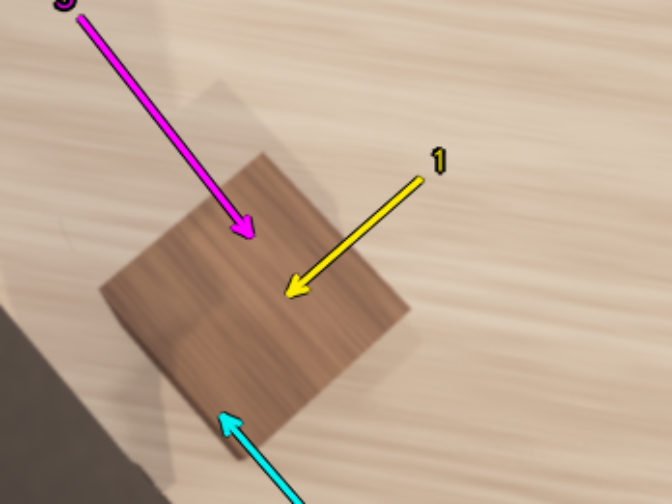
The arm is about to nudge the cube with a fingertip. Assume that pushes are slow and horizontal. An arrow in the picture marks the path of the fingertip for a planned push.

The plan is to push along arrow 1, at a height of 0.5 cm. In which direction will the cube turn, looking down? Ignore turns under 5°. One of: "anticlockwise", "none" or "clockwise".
none
